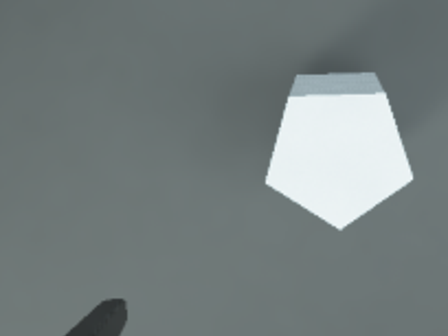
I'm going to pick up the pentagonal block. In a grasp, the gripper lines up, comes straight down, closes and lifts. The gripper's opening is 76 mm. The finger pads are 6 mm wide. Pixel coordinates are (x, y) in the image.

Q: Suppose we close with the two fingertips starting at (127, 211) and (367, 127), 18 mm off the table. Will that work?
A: No.
